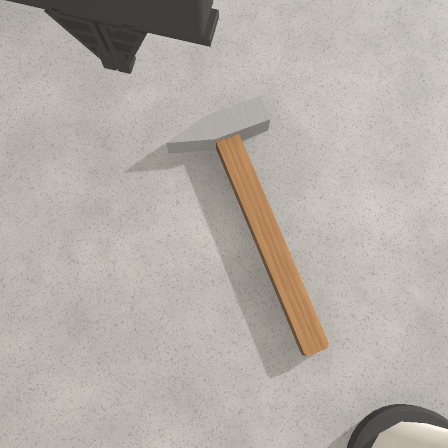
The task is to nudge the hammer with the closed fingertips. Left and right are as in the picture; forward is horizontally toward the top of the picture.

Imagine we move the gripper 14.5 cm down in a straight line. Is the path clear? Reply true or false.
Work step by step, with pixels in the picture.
Path of the gripper's tip: (119, 63) to (152, 158)
Height above the table: 15.7 cm to 1.2 cm
Nothing is in the way.
Answer: true
